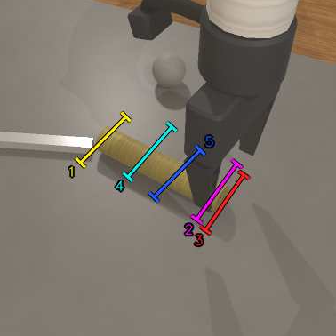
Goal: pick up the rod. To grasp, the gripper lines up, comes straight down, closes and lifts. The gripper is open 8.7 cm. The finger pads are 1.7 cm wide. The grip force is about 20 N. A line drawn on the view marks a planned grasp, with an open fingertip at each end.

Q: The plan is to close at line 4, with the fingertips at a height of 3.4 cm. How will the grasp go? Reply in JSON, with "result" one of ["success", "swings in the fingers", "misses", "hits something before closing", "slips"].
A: {"result": "misses"}
